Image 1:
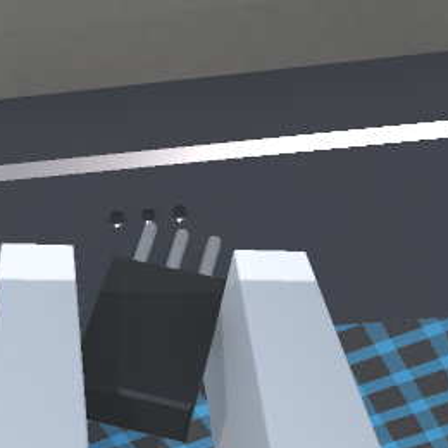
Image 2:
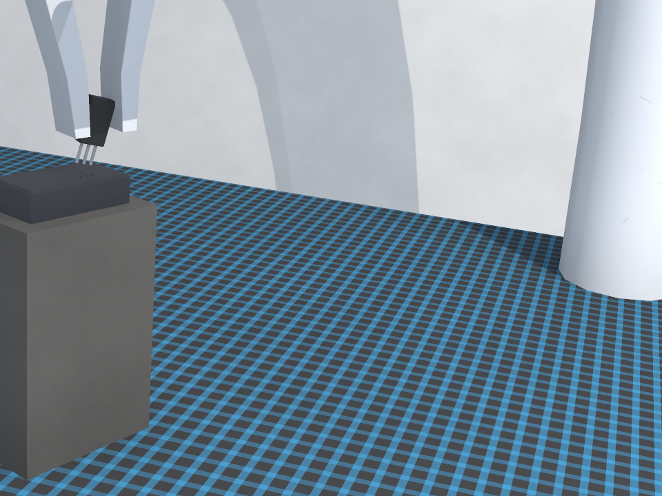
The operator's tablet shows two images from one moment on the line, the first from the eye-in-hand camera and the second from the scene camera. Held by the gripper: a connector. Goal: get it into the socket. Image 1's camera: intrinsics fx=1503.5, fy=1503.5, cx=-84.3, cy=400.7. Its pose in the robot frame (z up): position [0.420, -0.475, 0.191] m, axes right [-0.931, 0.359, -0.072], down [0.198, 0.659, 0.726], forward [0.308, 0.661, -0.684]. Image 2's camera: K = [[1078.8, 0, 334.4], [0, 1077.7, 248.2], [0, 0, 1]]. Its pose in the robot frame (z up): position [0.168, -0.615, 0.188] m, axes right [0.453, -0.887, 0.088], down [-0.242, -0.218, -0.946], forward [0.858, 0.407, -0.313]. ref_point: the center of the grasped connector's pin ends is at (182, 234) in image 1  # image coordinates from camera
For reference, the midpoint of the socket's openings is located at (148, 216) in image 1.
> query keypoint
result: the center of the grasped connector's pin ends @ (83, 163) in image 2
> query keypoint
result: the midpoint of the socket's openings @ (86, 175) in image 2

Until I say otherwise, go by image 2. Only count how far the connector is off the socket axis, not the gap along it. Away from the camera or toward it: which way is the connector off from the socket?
toward

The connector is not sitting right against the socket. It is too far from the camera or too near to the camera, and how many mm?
Too near to the camera, by 3.1 mm.

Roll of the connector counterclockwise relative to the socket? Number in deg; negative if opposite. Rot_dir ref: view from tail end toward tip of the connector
-12

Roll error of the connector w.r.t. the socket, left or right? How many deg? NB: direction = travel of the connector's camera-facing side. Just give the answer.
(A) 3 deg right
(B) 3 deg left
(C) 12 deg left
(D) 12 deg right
C

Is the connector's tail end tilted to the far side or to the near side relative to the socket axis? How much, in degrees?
2 deg to the far side

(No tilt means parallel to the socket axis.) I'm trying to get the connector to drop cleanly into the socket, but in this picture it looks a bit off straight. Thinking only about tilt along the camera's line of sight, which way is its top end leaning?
Away from the camera

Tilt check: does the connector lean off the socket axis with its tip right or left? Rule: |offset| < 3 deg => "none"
left
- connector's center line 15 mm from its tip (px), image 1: (146, 349)
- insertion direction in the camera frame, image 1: [0.07, -0.73, 0.68]
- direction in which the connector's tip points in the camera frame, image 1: [0.30, -0.63, 0.72]
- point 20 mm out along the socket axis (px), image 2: (87, 114)
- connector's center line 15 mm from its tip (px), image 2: (96, 119)
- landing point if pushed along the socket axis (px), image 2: (83, 178)
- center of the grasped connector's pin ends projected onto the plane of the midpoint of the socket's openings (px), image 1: (179, 196)

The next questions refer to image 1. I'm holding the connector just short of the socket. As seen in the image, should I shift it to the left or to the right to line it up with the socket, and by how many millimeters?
To the left, 2.6 mm

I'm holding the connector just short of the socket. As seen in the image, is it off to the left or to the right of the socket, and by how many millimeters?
To the right, 2.6 mm
